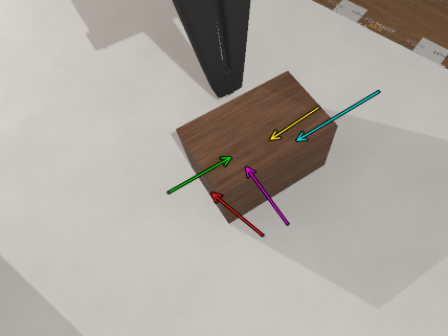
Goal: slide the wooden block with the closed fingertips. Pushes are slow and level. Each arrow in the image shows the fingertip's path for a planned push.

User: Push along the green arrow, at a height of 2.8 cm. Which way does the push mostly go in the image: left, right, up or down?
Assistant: right

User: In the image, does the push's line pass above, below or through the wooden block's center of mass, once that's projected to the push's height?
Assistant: Through it

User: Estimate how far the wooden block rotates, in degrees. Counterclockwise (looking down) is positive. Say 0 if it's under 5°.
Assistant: 0
